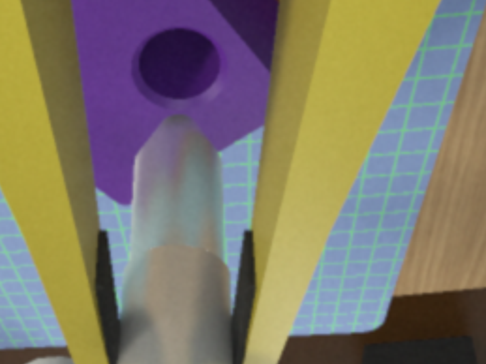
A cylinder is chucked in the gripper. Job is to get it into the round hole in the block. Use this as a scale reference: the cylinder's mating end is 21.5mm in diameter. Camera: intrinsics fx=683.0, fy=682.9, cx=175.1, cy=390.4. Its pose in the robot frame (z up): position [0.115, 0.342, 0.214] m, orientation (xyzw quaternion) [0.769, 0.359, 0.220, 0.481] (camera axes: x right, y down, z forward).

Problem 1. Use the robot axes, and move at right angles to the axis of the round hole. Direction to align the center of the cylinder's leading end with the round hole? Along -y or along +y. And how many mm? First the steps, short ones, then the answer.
Move right ≈ 0.0 mm, along [0.65, 0.76, 0.00]
Move farther from the camera ≈ 0.2 mm, along [0.76, -0.65, 0.00]
y: 0.0 × 0.76 + 0.2 × -0.65 = -0.1 mm
=> 0.1 mm -y
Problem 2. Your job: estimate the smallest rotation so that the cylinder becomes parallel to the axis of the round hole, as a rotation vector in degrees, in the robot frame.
[0, 0, 0]
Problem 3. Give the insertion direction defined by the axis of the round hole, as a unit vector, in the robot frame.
[0.00, 0.00, -1.00]
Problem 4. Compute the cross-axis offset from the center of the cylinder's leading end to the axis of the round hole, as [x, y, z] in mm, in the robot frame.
[0.1, -0.1, 0.0]
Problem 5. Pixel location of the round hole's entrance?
[179, 70]
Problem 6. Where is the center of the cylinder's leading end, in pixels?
[179, 129]
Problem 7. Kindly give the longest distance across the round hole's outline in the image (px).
82
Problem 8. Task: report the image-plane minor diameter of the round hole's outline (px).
70
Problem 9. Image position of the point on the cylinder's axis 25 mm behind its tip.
[177, 206]
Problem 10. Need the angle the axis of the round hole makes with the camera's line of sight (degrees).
39
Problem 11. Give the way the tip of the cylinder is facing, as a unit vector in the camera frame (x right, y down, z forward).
[0.01, -0.90, 0.44]
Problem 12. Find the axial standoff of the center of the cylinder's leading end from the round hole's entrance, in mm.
21.6
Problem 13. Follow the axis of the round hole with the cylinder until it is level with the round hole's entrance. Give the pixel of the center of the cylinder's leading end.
[179, 70]
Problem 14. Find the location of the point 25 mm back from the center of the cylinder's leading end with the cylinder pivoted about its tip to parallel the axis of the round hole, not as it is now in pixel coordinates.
[178, 206]
